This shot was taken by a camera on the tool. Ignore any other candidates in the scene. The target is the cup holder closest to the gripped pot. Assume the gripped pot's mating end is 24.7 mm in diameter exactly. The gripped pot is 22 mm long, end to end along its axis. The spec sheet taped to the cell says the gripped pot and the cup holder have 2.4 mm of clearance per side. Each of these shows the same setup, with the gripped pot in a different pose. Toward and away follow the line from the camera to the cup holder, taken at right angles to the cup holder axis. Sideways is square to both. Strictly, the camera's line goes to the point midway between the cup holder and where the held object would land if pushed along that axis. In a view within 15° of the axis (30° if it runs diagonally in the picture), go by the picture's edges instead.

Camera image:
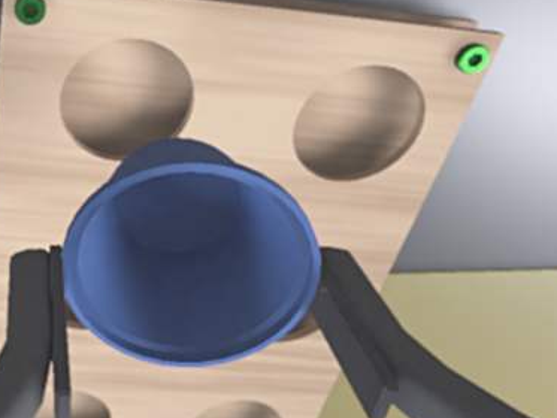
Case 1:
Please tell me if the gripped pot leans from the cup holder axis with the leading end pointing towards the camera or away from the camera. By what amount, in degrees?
away, 4.3 deg

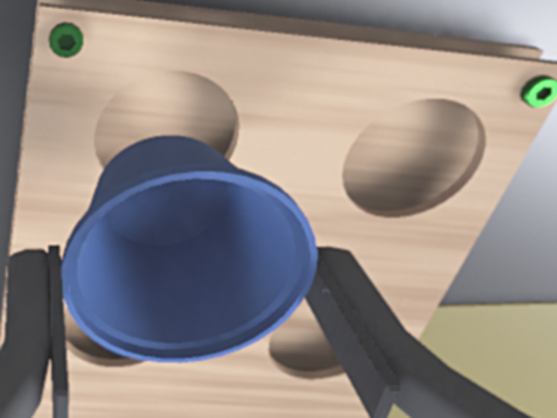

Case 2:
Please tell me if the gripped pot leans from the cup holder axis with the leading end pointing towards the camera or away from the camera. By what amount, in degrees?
towards, 0.7 deg
